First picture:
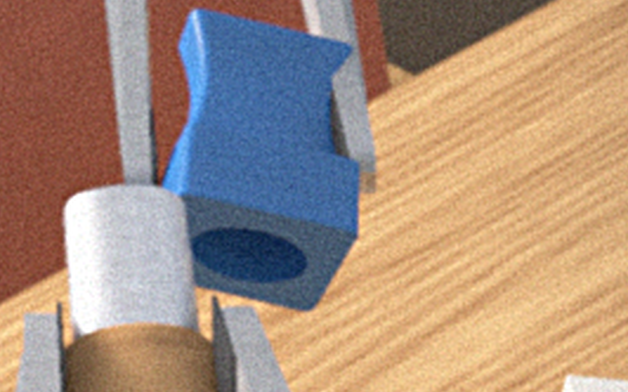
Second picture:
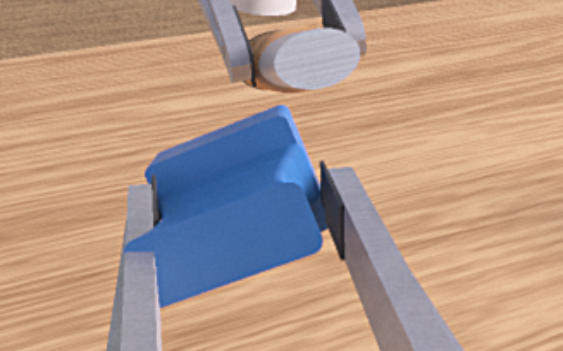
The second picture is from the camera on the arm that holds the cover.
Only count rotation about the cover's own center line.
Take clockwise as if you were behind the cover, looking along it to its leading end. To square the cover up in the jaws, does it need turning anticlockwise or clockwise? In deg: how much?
18° clockwise
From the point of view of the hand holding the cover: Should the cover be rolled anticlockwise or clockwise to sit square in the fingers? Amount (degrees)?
18° clockwise
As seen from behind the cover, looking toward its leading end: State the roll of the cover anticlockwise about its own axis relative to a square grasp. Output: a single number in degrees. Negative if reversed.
18
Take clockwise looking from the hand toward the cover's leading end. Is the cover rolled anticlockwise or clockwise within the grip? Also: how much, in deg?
18° anticlockwise
